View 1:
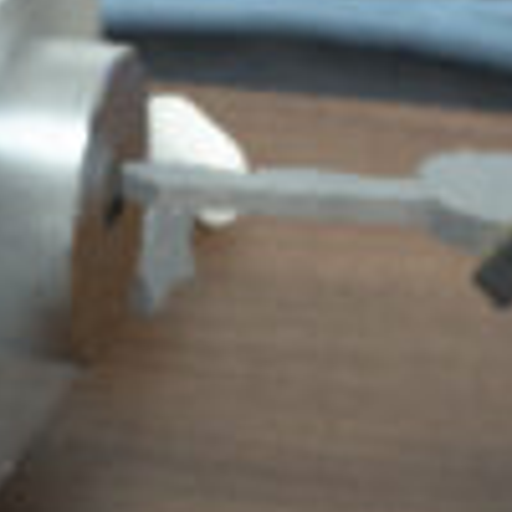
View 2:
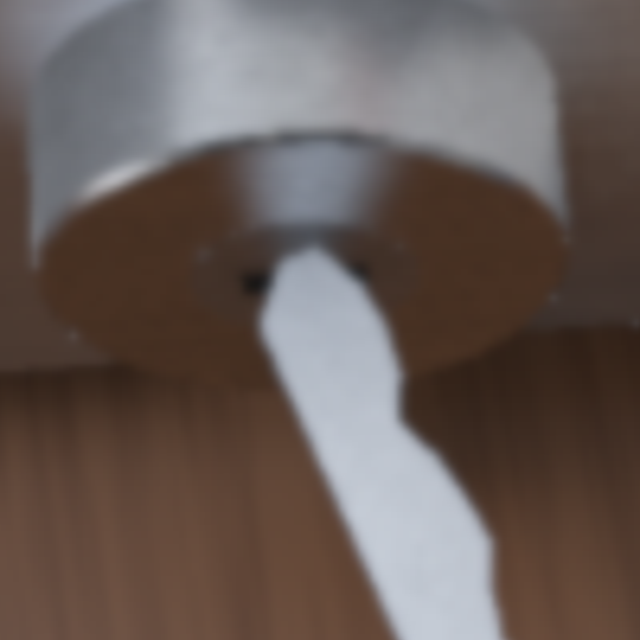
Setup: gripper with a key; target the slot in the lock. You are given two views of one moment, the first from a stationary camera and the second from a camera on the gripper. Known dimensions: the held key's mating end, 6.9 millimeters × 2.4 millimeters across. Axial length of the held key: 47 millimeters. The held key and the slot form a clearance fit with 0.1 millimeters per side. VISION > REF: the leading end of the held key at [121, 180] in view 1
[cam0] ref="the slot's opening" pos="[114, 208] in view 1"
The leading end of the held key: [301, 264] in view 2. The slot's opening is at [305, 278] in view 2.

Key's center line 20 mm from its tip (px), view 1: [338, 194]
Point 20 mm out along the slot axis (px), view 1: [330, 236]
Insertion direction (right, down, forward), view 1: [-0.94, -0.09, 0.33]
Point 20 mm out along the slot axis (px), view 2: [326, 612]
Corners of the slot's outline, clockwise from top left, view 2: [239, 272], [366, 262], [370, 285], [245, 294]
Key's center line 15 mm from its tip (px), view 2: [407, 500]
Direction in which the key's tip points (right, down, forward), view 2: [-0.40, -0.90, 0.18]
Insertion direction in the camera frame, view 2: [-0.09, -0.96, 0.26]
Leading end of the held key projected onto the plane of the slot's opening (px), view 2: [300, 254]
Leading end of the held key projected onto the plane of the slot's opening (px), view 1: [116, 179]
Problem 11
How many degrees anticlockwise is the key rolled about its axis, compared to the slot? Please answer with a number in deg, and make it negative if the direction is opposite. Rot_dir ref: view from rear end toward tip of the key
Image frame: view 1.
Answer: 0
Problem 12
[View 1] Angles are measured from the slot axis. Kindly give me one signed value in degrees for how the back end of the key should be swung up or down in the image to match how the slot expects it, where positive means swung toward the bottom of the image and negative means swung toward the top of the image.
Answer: +4°
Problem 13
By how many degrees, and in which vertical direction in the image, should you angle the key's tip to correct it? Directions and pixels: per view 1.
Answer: 4° up
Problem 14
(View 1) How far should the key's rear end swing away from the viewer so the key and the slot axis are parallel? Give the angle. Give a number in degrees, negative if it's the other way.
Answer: -19
